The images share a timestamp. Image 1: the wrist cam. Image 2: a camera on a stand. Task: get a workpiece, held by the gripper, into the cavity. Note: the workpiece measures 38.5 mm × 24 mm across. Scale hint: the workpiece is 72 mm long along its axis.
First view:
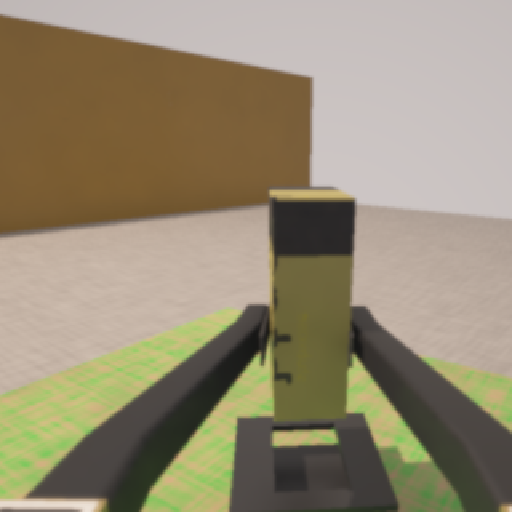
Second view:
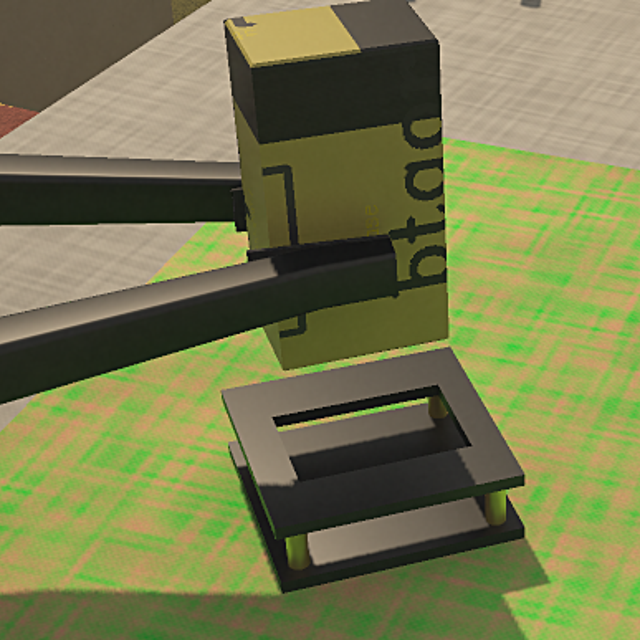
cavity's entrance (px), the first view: (308, 454)
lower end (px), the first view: (304, 392)
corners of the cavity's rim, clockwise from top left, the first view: (272, 425), (334, 423), (351, 488), (274, 492)
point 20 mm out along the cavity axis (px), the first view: (308, 409)
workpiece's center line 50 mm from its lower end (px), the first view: (306, 259)
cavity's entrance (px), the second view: (371, 431)
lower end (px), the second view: (352, 328)
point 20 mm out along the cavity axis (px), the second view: (366, 361)
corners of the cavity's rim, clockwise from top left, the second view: (272, 417), (437, 384), (472, 446), (299, 482)
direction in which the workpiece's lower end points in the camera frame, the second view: [-0.03, 0.78, 0.62]
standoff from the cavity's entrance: 28.4 mm
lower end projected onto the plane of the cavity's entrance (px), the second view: (360, 428)
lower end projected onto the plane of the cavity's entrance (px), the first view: (303, 457)

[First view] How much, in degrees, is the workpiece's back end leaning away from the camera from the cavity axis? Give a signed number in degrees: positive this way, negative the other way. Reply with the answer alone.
0

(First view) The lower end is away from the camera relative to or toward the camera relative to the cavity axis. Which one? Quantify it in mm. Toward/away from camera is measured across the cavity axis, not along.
toward, 2.4 mm

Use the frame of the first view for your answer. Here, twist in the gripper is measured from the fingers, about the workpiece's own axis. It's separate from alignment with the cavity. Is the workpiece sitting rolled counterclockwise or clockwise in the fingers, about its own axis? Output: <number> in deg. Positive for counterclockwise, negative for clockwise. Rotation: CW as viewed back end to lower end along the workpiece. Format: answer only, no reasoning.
6

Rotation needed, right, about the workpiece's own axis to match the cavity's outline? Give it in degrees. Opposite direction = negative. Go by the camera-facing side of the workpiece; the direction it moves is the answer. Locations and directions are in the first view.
-1
